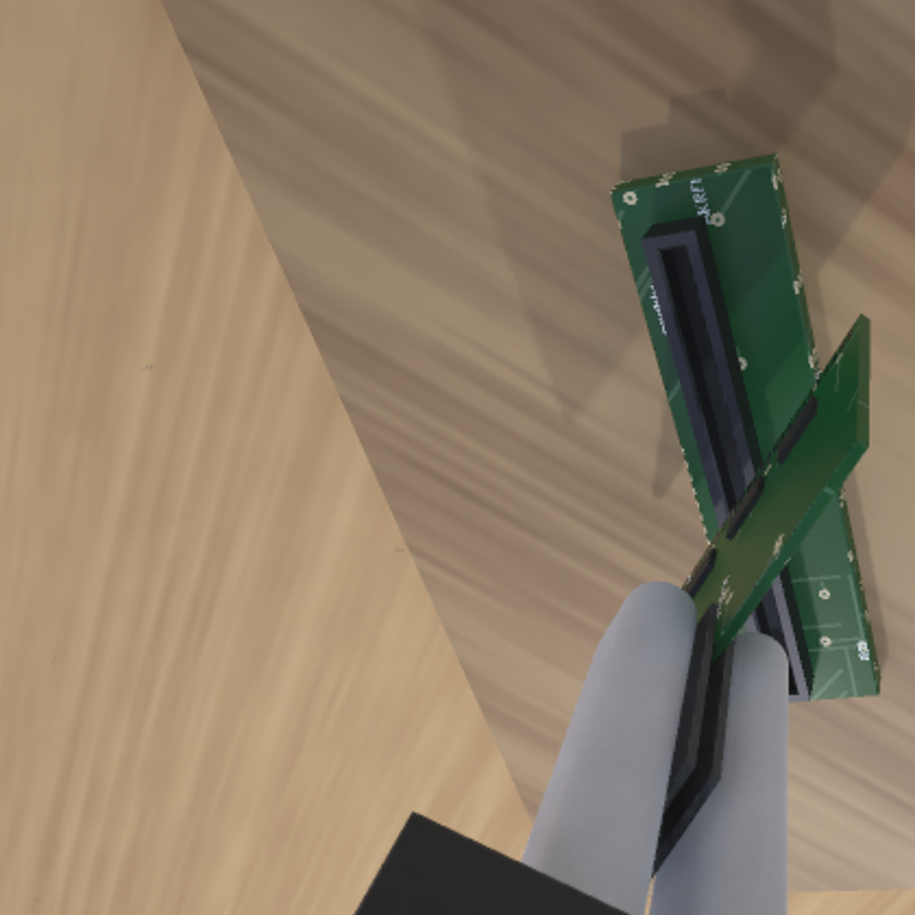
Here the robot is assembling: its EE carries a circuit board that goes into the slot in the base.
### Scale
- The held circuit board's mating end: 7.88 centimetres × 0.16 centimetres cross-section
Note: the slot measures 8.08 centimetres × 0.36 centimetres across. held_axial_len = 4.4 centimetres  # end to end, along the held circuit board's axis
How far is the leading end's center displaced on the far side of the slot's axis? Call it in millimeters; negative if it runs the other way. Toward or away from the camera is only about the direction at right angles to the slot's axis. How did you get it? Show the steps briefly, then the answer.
Leading end at (727, 526), slot at (735, 498)
Gap along the axis ≈ 6.1 mm
Pushed straight in, it lands at (733, 506)
Its miss has a component of 8.2 px away from the camera
Scale that way ≈ 5.32 px/mm
Offset = 8.2 / 5.32 = 1.5 mm
Answer: 1.5
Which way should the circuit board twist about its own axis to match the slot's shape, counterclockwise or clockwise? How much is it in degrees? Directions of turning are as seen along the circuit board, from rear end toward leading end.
42° counterclockwise
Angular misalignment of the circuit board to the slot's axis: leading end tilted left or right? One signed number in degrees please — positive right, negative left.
-2
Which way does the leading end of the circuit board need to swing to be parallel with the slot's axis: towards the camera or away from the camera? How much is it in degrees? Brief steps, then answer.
If it were straight, the circuit board would be seen about 33° from end-on
It's seen about 29° from end-on
Its rear end leans 33 - 29 = 4° towards the camera, so its leading end points away from the camera
Answer: 4° towards
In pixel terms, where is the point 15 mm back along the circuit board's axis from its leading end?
(715, 575)
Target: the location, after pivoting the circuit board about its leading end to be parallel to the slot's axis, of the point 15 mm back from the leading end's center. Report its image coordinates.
(709, 580)
